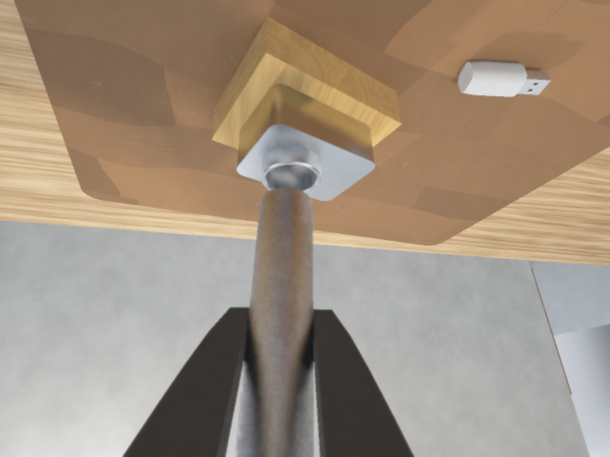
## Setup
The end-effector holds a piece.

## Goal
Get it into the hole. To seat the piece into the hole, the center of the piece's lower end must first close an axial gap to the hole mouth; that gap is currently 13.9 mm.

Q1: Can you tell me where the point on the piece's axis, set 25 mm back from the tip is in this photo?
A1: (283, 260)
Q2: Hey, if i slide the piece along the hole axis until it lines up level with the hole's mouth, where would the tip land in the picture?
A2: (286, 175)
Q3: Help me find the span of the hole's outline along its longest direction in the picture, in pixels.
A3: 50
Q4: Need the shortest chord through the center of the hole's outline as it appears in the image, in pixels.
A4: 28
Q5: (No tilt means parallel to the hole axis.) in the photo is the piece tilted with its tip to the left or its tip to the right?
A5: right
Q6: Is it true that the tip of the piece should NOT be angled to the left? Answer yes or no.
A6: no
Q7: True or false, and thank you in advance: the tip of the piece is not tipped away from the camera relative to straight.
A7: False
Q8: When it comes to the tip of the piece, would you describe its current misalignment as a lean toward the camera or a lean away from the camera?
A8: Away
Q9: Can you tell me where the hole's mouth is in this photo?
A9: (291, 180)
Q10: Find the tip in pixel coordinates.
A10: (286, 204)
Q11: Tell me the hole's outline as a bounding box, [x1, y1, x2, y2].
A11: [266, 165, 316, 193]
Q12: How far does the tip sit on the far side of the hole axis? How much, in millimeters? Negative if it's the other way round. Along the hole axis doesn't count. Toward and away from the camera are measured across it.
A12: -4.0
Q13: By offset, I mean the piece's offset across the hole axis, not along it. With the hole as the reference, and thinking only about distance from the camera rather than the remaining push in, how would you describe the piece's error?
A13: Closer to the camera than the target
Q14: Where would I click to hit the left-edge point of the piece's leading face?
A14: (260, 204)
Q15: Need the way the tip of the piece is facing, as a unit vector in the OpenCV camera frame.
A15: [0.01, -0.83, 0.56]
